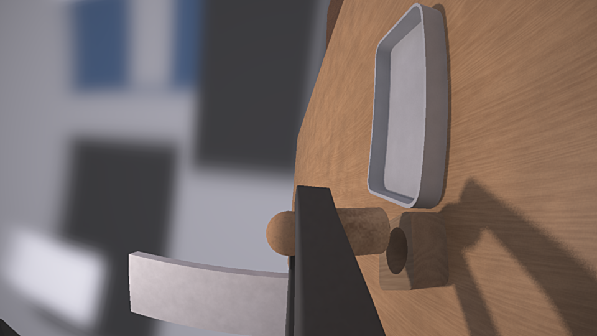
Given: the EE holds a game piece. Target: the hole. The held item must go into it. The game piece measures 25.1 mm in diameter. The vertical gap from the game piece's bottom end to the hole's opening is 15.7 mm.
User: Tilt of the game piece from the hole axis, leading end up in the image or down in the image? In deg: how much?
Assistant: Up, 4.4°
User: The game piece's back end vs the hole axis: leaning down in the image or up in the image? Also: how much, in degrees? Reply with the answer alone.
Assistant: Down, 4.4°
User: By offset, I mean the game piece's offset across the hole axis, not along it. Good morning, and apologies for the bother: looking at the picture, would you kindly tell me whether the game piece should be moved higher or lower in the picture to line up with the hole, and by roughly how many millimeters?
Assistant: Lower, by 11.4 mm
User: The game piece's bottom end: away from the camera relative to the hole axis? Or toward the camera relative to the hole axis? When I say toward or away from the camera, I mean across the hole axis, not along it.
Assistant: Toward
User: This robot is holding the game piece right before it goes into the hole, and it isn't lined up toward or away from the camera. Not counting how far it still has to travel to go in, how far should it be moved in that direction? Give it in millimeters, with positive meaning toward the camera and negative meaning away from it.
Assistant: -10.7 mm
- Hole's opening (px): (396, 250)
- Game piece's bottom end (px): (379, 230)
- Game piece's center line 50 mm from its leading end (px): (285, 233)
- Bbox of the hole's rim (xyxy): [386, 227, 407, 274]
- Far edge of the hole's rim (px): (386, 250)
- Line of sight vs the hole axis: 62.9°
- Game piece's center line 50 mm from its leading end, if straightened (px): (285, 225)
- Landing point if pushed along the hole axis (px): (405, 230)
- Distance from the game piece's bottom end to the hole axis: 15.6 mm
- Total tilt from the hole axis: 5.0°
